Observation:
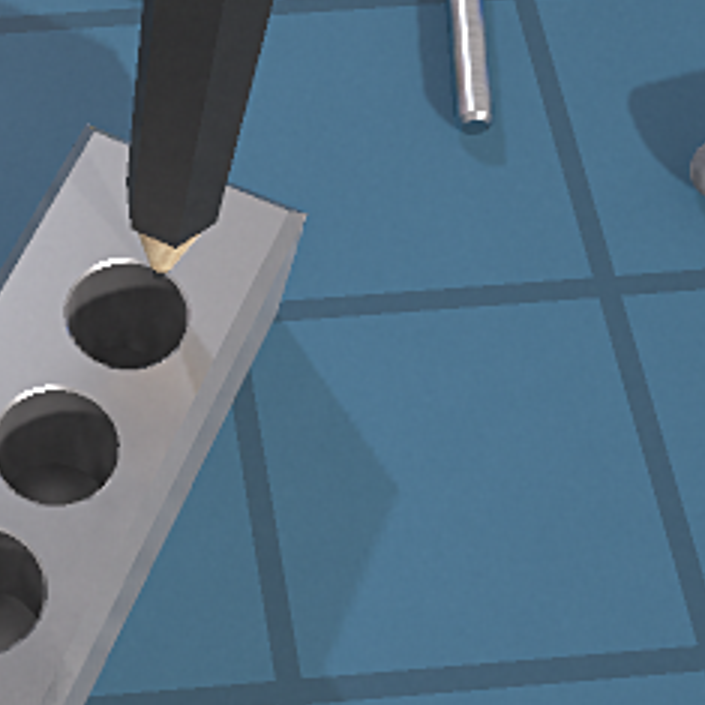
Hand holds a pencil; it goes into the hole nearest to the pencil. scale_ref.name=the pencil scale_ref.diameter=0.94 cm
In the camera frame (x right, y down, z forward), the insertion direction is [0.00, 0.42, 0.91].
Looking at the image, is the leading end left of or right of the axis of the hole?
right

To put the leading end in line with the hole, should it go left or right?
left

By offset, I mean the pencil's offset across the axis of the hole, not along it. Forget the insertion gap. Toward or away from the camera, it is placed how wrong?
Too far away from the camera

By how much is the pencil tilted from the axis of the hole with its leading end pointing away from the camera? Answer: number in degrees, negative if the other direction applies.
10.4
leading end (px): x=158, y=276
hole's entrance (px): x=127, y=313
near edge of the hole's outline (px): x=120, y=366
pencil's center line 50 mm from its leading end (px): x=198, y=45
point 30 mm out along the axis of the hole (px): x=146, y=150
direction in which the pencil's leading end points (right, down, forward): [0.02, 0.25, 0.97]
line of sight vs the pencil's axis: 20.3 deg
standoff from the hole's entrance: 1.9 mm
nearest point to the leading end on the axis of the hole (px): x=128, y=304
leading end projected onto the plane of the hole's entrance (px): x=157, y=285
